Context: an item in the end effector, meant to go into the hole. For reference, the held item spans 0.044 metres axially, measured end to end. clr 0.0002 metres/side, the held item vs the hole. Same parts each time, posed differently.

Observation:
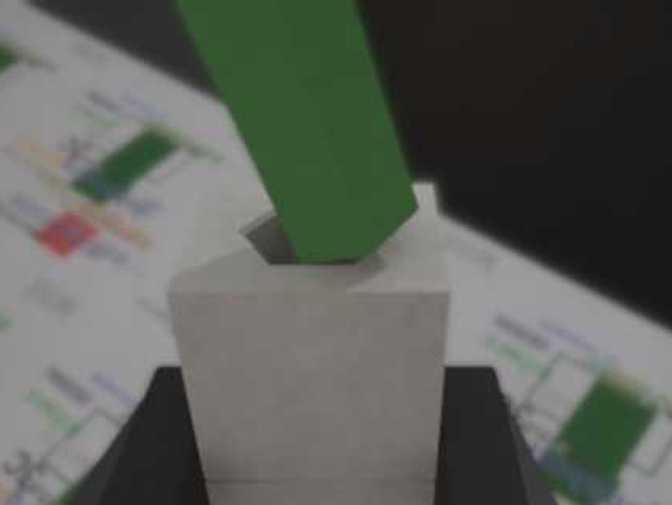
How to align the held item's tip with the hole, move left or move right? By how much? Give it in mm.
2.9 mm left

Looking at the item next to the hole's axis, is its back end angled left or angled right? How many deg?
18° left

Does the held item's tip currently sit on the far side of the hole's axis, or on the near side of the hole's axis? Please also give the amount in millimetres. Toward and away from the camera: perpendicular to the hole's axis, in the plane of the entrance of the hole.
1.8 mm to the near side

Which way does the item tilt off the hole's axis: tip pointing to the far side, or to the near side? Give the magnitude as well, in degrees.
5° to the far side

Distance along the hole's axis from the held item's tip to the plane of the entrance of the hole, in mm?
1.8 mm

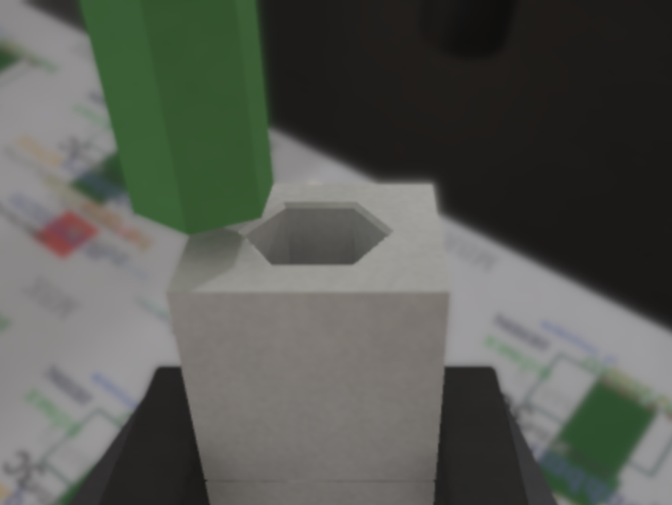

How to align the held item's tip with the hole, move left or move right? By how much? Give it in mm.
8.7 mm right

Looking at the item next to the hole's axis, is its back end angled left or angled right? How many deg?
1° left

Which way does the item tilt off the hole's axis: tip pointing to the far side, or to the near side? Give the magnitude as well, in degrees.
4° to the far side

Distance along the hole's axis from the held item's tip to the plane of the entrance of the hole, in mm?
3.2 mm

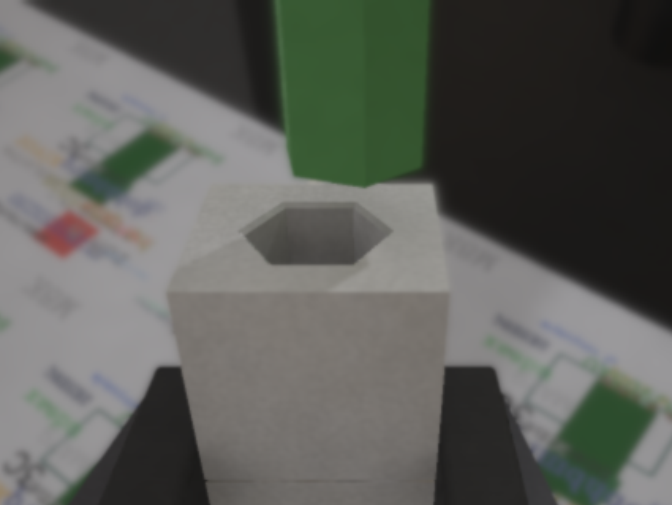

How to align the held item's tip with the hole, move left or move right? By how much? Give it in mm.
3.2 mm left

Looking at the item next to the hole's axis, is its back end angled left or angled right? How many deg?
0°

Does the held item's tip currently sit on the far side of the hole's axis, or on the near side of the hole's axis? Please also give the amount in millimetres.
1.3 mm to the far side

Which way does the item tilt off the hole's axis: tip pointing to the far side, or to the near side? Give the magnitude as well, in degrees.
0°

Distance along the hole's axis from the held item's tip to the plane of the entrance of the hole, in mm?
5.8 mm

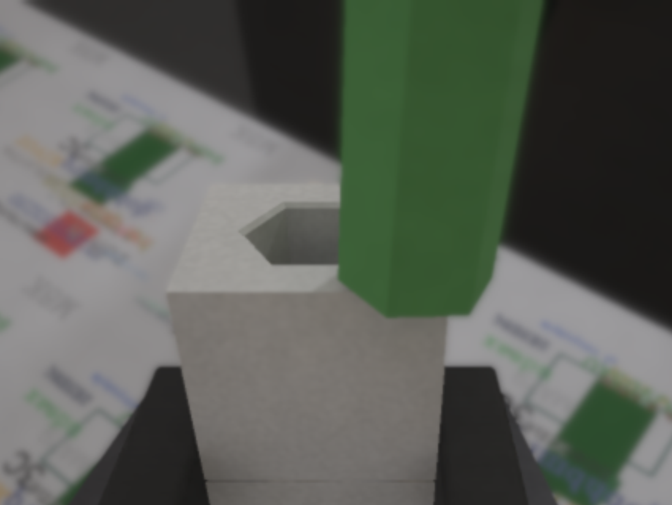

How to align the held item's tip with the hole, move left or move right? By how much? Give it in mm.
8.0 mm left

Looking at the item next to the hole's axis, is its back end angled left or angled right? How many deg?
3° right

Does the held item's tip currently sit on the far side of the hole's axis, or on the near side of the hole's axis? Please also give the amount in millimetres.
8.7 mm to the near side

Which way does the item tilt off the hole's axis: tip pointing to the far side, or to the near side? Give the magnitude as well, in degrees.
0°

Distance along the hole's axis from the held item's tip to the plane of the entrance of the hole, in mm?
0.5 mm

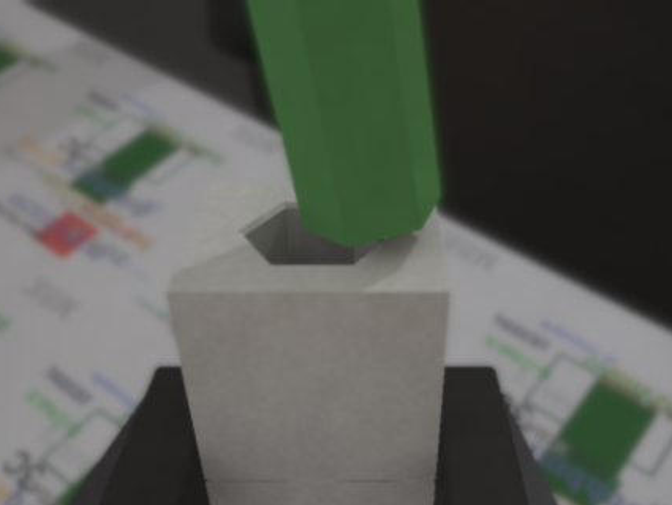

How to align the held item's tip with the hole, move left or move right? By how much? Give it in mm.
4.8 mm left

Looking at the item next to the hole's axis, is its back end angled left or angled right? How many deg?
10° left

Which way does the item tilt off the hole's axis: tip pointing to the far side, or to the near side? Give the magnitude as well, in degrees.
1° to the near side

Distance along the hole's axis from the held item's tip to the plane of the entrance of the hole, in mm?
1.7 mm

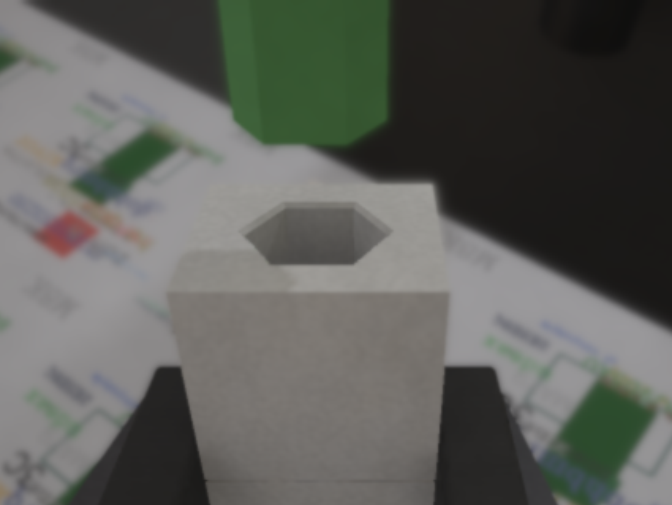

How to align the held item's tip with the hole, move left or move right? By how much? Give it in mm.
0.0 mm

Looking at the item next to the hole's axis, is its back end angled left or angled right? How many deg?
0°

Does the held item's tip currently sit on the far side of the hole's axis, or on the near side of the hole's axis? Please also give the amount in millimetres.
0.0 mm

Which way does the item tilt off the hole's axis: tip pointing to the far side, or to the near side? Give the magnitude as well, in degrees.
0°

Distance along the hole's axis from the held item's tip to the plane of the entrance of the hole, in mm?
9.3 mm

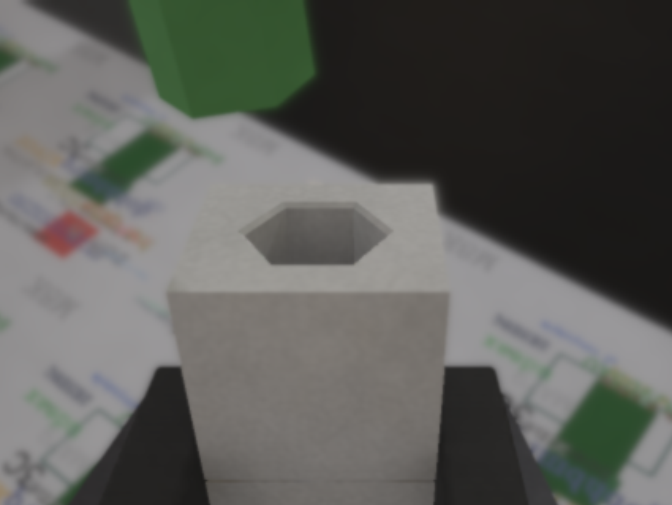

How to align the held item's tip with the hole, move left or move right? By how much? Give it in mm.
5.2 mm right

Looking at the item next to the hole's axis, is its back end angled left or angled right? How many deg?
7° left

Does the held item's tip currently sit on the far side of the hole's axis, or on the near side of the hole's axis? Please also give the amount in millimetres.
0.9 mm to the far side

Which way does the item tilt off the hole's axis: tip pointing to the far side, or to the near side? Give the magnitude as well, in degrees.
3° to the far side

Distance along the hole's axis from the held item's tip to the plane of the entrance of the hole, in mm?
11.7 mm

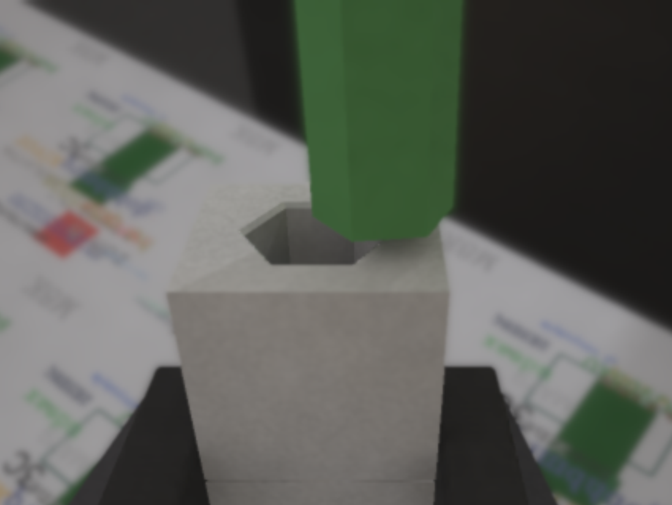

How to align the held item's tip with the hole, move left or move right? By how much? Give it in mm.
5.7 mm left

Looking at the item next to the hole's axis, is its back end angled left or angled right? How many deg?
2° left

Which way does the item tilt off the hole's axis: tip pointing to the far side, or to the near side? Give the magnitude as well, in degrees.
2° to the near side

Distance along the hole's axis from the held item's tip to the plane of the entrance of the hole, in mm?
1.7 mm
